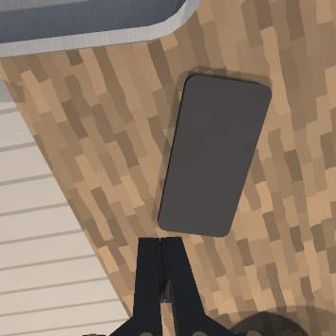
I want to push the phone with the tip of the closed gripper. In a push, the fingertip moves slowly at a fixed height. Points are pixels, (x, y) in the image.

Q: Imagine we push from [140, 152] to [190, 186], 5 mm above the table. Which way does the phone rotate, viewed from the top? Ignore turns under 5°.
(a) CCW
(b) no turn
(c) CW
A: a
